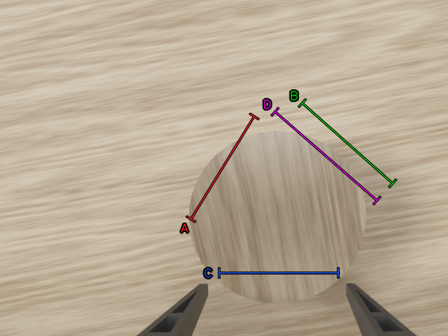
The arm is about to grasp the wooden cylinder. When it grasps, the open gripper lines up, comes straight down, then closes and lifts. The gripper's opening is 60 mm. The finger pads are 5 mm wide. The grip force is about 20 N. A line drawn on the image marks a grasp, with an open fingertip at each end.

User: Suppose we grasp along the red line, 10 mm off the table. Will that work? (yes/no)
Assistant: no
